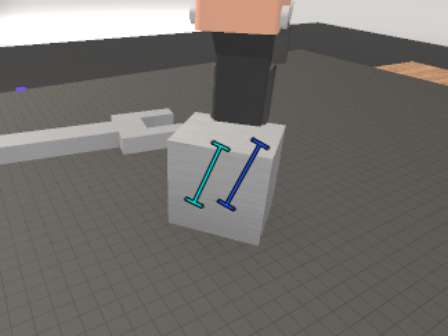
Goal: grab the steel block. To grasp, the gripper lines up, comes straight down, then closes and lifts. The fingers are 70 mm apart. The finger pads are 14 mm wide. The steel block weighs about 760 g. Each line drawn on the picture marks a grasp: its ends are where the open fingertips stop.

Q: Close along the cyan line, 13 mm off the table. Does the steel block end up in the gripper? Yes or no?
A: No
